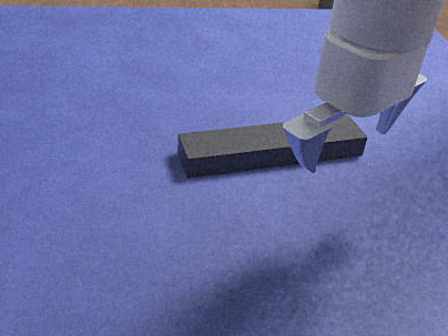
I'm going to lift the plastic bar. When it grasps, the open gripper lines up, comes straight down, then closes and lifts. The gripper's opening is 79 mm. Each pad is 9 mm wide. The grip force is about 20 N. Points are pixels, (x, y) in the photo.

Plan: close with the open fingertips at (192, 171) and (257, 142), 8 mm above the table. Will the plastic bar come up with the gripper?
No.
